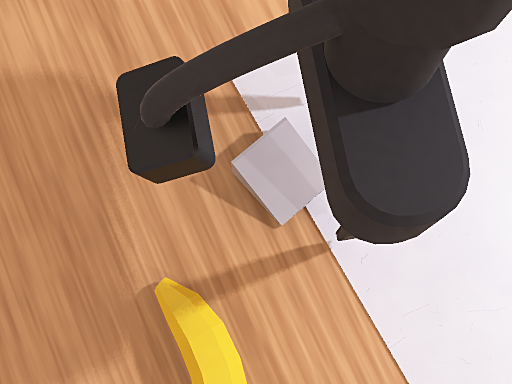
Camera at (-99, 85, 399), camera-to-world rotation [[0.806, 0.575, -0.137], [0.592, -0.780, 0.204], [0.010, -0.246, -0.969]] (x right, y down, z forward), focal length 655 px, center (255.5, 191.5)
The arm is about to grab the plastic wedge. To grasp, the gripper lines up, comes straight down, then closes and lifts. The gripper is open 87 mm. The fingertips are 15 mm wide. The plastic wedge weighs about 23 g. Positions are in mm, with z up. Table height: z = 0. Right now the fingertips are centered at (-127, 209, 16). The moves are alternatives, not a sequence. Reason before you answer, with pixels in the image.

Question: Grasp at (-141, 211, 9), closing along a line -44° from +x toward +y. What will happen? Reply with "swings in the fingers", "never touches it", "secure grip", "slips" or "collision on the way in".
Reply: Open fingertips: (301, 85) and (329, 216)
Their height above the table: 9 mm
Way in: clear.
The fingers overlap it by 6 mm from their tips.
They meet a corner or a slope.
That's too steep for friction to hold.
Answer: slips

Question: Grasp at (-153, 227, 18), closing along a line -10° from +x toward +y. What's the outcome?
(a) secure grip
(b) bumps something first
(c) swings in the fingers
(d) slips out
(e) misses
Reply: Open fingertips: (267, 66) and (365, 163)
Their height above the table: 18 mm
Way in: clear.
Between the pads: nothing. They close 9 mm to the side of it.
Answer: e
